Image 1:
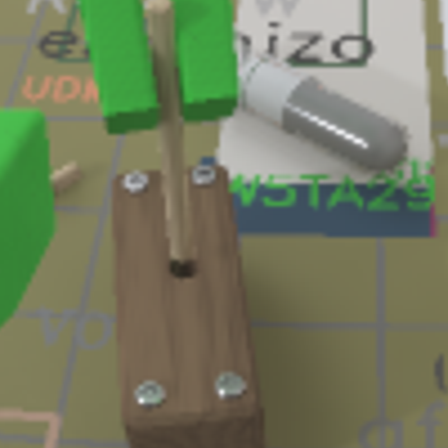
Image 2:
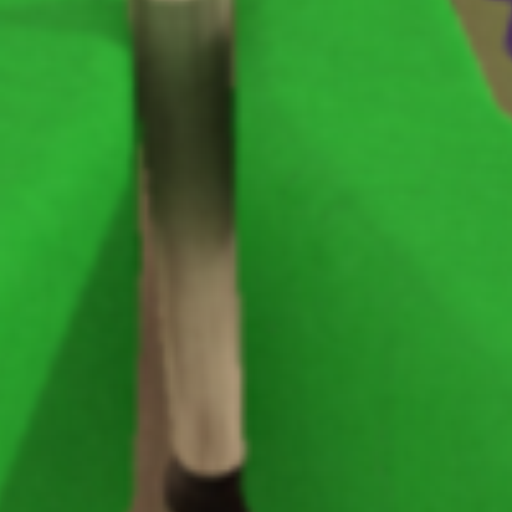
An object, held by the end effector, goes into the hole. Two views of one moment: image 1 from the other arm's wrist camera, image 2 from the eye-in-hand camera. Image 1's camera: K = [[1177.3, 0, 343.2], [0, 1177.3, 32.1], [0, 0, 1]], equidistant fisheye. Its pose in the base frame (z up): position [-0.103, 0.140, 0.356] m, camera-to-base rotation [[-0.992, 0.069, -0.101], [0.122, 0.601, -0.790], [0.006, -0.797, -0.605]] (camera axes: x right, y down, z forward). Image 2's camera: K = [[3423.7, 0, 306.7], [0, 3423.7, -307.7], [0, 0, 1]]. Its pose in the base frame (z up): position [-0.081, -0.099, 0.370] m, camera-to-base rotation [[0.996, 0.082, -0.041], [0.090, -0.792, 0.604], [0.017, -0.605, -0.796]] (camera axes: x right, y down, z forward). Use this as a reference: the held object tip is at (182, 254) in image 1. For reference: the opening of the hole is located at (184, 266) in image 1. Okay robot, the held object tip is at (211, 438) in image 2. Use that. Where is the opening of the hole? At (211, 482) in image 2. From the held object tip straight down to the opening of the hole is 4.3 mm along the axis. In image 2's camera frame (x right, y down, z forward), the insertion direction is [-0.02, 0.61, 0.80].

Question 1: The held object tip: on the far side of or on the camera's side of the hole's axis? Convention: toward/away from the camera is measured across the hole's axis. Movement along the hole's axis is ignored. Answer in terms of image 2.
Far side
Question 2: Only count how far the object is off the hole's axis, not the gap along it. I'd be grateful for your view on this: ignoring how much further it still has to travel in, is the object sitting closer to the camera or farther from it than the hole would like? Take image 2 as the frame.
farther
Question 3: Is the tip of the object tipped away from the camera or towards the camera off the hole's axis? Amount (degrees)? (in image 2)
4 degrees away
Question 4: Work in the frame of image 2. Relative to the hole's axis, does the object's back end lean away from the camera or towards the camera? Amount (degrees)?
4 degrees towards
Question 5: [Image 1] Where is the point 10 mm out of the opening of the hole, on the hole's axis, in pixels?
(179, 231)
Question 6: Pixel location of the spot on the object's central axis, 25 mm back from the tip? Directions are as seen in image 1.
(172, 154)
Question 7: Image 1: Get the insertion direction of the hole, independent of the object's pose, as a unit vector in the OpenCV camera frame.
[-0.01, 0.80, 0.60]
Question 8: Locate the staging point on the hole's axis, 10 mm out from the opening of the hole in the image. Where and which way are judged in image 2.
(210, 407)
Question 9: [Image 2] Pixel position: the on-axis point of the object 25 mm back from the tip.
(197, 258)
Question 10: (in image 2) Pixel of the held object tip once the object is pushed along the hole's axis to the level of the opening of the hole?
(211, 470)
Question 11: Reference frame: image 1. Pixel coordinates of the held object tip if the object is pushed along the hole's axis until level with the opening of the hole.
(184, 268)
